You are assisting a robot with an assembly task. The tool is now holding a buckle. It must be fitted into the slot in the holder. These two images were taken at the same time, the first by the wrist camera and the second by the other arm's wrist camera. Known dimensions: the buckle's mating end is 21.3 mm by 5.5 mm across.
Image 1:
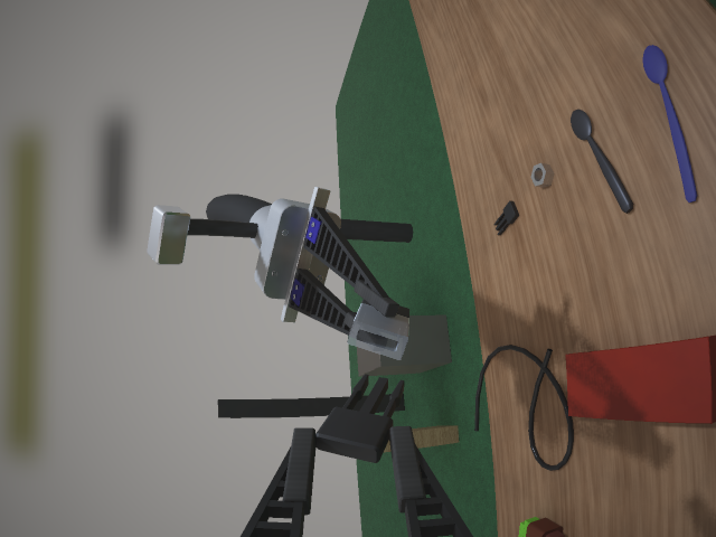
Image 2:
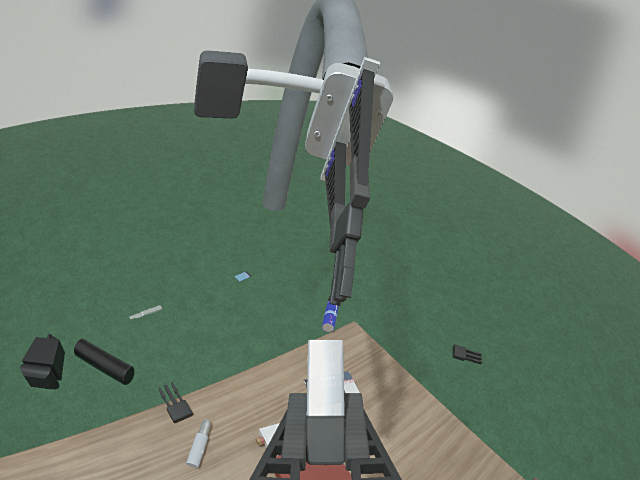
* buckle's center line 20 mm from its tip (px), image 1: (370,406)

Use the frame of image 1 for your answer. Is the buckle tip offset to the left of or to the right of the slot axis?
right

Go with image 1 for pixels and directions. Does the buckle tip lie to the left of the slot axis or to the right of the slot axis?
right
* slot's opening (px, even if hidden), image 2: (325,351)
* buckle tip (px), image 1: (384,382)
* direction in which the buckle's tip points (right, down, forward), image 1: [0.32, -0.29, 0.90]
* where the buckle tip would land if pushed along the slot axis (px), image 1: (388,356)
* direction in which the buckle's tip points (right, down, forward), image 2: [-0.12, 0.90, -0.41]
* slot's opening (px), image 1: (377,340)

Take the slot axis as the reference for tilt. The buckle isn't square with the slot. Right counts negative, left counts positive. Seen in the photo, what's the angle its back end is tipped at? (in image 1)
11.0°

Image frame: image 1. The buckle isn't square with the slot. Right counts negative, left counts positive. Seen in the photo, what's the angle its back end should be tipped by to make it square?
-11.0°
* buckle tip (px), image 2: (339,300)

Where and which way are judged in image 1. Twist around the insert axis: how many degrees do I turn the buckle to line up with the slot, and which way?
15.5°, clockwise

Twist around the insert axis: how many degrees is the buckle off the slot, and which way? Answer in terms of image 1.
15.5°, counterclockwise
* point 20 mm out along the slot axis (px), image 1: (373,356)
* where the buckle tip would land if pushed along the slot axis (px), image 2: (340,356)

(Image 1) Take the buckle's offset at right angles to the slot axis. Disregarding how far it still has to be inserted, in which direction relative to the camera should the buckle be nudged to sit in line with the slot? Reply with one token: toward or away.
toward

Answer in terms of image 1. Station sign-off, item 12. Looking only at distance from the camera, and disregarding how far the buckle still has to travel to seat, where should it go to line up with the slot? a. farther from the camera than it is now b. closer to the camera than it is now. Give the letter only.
b
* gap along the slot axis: 28.8 mm
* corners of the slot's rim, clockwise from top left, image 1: (358,328), (399,341), (395,352), (355,339)
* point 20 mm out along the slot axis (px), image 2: (325,310)

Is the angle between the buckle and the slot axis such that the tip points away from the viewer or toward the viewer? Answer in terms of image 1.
toward

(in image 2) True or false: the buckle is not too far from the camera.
False

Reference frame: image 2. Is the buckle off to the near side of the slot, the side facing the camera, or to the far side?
far

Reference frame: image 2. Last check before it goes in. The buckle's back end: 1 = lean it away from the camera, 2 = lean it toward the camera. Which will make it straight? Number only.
1

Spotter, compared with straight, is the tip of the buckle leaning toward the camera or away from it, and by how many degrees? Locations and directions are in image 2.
Away from the camera, 10.1°
